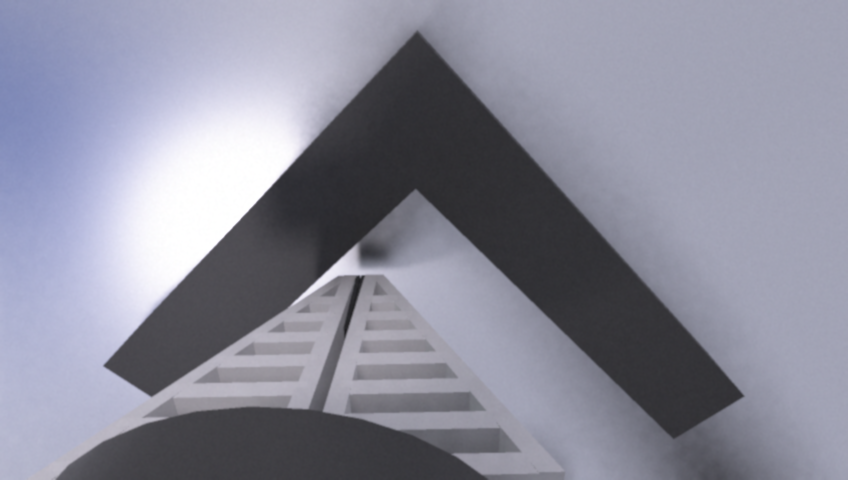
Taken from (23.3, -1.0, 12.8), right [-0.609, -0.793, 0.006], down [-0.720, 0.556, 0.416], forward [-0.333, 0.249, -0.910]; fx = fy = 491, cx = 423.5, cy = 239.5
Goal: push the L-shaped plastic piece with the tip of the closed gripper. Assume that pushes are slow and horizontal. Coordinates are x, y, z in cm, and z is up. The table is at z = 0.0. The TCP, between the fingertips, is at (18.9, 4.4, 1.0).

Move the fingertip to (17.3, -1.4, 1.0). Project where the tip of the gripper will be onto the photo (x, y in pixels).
(576, 207)

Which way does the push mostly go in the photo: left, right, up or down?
right

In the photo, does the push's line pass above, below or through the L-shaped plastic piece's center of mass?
Through it

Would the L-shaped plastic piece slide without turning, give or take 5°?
Yes.

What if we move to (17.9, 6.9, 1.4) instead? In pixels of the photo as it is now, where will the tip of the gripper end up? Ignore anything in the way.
(317, 365)

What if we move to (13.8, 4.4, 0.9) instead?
(468, 396)

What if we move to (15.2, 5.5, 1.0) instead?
(412, 387)
